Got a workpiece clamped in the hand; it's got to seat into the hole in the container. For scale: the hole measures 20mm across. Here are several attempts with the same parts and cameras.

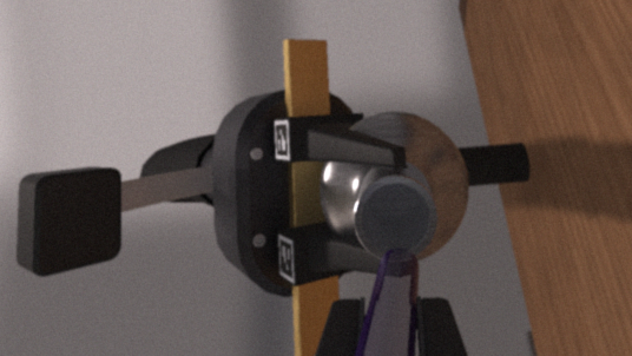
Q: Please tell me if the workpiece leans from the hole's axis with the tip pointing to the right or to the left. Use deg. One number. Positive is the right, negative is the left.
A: 4.5
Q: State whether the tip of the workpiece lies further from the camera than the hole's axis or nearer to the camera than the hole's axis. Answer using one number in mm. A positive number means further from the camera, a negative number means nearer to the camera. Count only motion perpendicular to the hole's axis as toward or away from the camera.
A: 7.9
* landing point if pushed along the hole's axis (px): (398, 246)

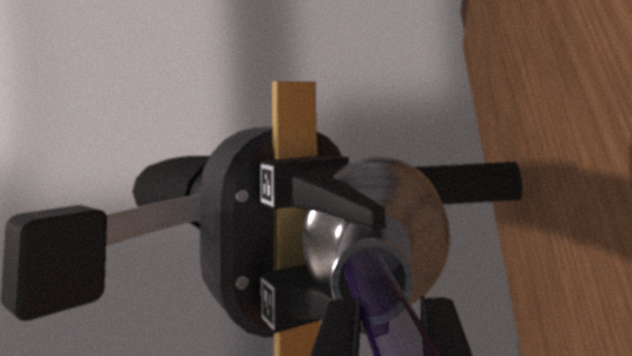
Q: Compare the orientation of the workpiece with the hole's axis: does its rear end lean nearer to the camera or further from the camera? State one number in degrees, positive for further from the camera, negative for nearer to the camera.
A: -1.5
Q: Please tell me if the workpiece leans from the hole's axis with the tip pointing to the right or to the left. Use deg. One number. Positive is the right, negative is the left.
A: -12.4
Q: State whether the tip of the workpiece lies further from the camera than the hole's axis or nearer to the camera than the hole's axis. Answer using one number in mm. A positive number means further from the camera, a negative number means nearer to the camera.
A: -10.9
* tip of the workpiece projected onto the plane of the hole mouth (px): (368, 242)

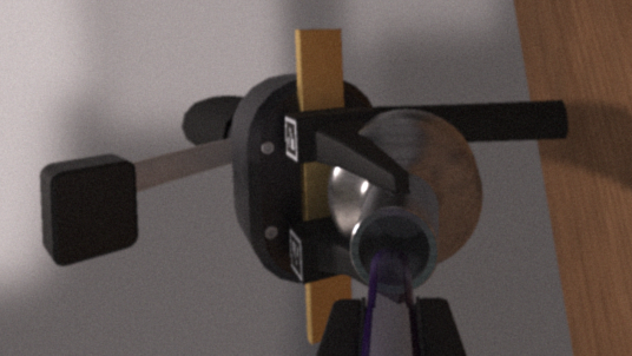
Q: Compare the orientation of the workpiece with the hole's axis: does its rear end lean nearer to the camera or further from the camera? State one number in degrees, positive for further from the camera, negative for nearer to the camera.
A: -8.9
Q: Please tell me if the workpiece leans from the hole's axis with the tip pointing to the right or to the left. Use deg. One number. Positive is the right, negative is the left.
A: -4.0
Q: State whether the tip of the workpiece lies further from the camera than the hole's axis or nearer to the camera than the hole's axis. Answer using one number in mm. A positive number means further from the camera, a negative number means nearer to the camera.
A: -0.6
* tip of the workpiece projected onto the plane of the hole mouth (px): (393, 248)

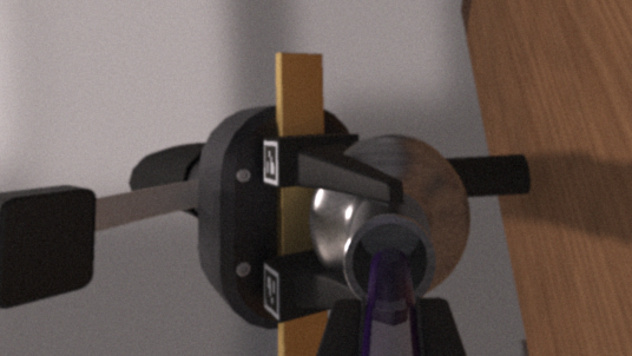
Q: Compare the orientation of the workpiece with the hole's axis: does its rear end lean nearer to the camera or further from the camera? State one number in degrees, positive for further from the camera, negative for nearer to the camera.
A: 0.0
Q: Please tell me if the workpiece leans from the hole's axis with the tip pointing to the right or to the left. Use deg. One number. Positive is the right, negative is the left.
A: 0.0
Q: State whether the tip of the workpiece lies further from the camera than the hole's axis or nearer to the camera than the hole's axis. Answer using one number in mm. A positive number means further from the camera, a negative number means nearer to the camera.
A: 0.0
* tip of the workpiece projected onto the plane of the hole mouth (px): (390, 262)

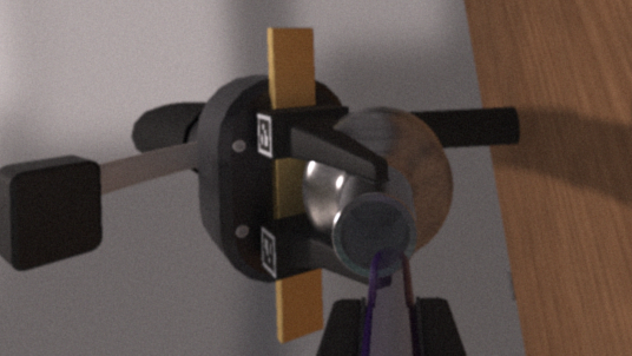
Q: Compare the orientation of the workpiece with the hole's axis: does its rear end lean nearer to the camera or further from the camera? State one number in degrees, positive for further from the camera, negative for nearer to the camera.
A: -6.5
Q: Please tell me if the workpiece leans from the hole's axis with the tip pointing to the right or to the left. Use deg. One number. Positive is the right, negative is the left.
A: 0.4
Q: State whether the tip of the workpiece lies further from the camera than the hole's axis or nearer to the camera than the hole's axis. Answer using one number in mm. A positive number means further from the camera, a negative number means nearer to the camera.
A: 1.8
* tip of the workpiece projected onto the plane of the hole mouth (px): (389, 242)

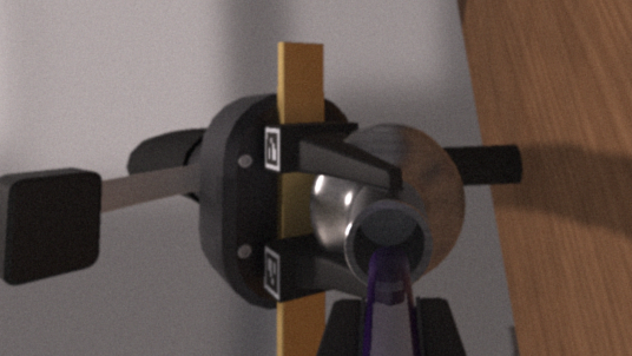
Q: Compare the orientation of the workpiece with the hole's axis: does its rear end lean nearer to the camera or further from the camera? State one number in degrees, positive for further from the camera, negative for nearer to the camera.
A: 0.0
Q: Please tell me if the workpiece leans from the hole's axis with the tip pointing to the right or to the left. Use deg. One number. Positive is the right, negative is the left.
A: 0.0
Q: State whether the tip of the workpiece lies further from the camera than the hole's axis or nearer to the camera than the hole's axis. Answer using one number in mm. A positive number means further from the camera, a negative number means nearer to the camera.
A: 1.7
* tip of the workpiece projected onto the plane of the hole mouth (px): (388, 252)

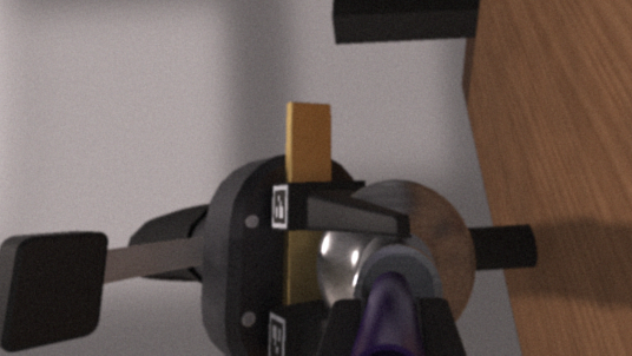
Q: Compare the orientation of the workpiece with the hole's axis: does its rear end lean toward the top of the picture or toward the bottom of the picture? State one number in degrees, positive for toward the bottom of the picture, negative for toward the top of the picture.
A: -5.1
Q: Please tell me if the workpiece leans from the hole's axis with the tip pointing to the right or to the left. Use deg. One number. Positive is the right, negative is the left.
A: 0.7
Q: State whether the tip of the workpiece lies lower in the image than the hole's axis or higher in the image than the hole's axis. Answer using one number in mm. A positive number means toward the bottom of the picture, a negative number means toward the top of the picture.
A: -2.2
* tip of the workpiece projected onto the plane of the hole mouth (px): (391, 284)

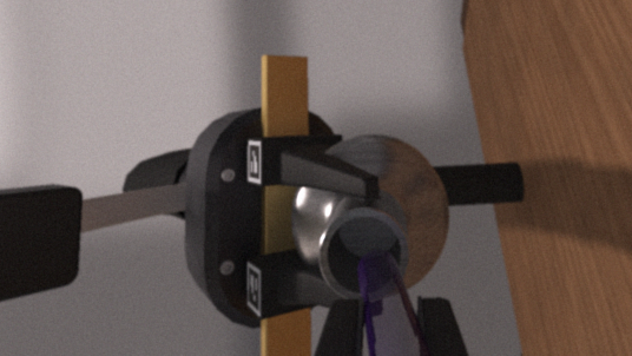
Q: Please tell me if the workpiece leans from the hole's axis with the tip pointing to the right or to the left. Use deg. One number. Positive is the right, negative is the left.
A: -6.5
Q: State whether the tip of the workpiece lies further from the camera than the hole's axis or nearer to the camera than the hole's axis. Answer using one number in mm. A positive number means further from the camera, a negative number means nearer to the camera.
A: 0.9
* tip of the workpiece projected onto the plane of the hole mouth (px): (378, 259)
